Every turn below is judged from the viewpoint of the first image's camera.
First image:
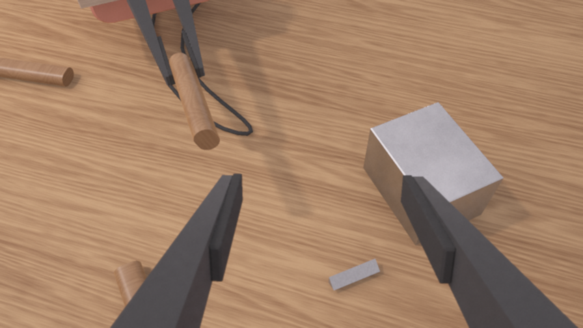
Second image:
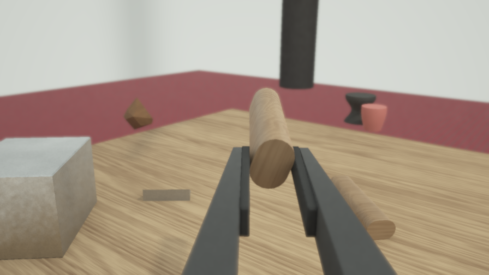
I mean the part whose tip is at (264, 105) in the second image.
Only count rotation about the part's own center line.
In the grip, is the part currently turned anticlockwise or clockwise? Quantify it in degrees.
Anticlockwise, 20°
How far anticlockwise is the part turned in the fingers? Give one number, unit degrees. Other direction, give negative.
+20
